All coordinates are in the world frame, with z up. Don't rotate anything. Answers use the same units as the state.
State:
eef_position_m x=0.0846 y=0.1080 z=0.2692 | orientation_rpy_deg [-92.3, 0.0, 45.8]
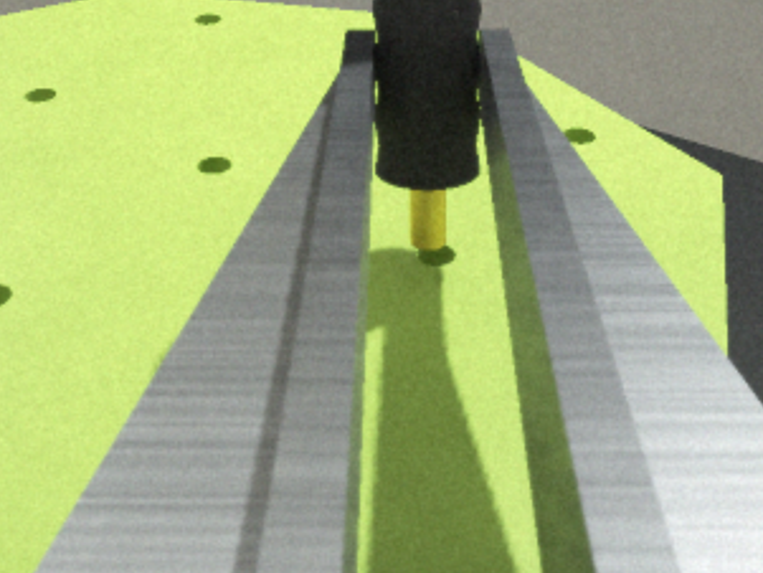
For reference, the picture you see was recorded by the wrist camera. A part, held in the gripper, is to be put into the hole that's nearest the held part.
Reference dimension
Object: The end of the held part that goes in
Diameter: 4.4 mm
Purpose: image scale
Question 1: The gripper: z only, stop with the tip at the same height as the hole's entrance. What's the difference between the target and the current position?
x=0.0000 y=0.0000 z=-0.0026

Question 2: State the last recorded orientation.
[-92.3, 0.0, 45.8]
